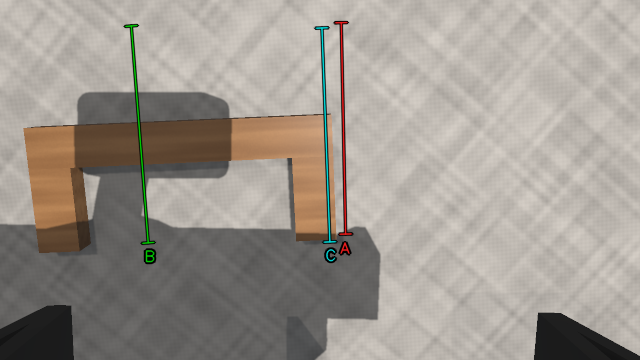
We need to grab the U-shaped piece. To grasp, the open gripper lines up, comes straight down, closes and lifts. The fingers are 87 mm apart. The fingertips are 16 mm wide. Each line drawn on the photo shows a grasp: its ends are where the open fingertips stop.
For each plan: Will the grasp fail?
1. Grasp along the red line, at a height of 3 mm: Yes
